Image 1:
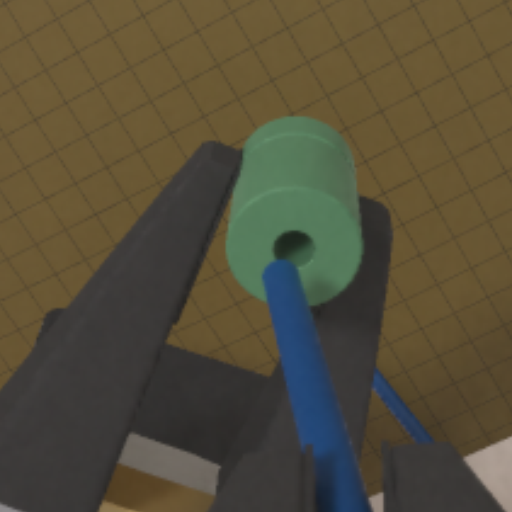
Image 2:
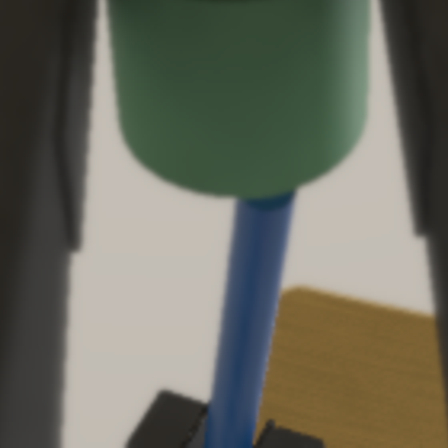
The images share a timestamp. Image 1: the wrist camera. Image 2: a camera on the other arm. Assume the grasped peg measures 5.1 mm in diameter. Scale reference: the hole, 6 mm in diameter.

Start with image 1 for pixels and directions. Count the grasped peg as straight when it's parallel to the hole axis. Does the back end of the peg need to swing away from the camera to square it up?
Yes
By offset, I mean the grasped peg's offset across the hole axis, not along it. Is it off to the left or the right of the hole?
left
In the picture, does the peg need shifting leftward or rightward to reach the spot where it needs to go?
It needs shifting rightward.
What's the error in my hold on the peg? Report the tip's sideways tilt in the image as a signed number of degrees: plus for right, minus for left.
-7°
